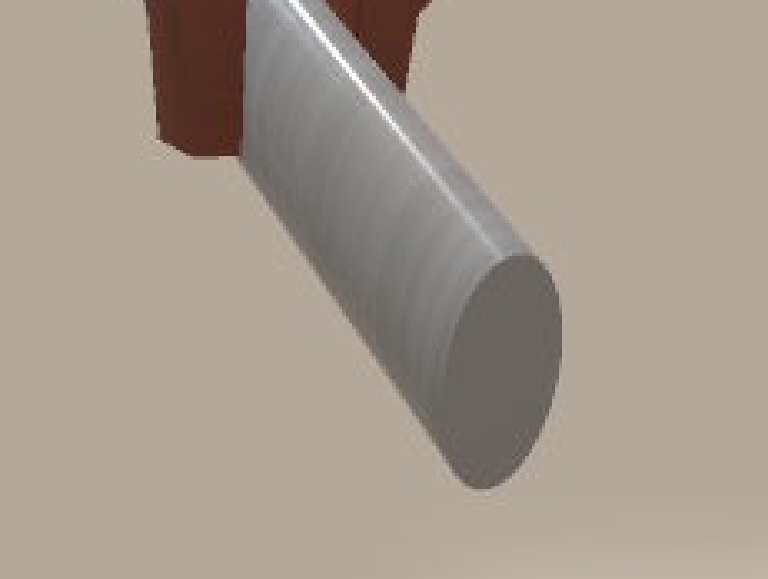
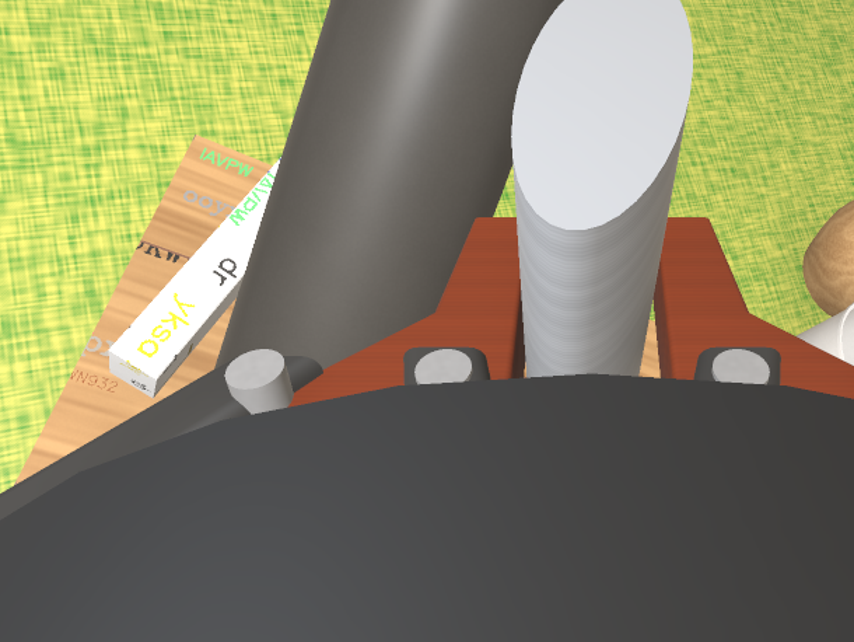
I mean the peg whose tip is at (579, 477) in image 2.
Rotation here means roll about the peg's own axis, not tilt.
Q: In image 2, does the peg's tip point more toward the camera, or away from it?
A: Away

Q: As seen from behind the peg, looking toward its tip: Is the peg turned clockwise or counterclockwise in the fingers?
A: Clockwise

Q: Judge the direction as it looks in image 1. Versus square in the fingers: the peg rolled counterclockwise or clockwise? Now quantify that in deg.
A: Counterclockwise, 11 degrees

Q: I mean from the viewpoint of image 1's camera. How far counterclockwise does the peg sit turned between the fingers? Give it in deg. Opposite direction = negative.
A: +11

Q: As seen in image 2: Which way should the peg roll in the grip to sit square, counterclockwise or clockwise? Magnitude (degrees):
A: Counterclockwise, 11 degrees
